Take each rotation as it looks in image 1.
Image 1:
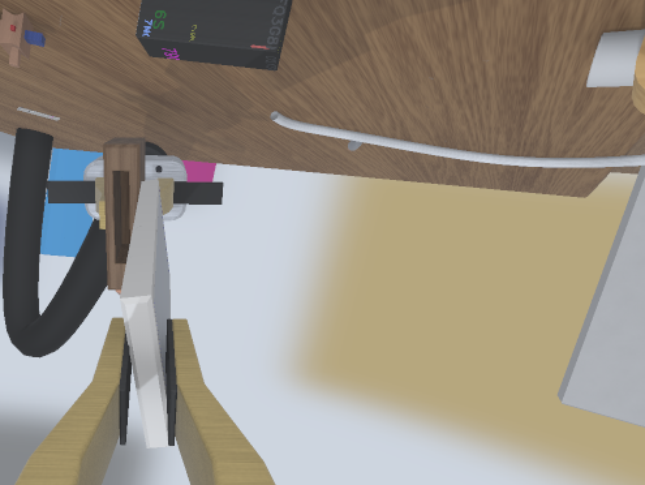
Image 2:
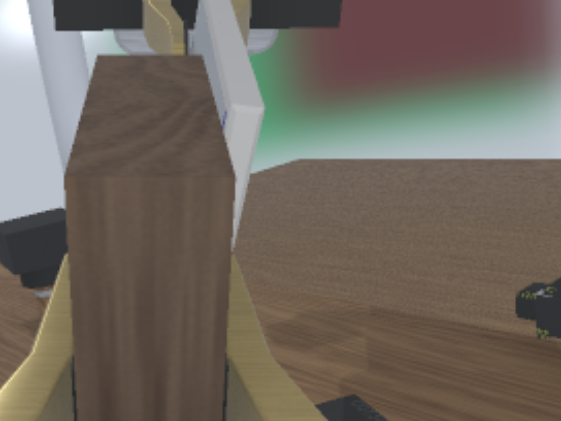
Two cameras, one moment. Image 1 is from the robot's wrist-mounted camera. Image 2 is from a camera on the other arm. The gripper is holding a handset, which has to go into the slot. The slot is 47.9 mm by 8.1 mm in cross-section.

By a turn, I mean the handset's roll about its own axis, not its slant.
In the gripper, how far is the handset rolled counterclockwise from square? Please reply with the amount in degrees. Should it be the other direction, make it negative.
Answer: +8
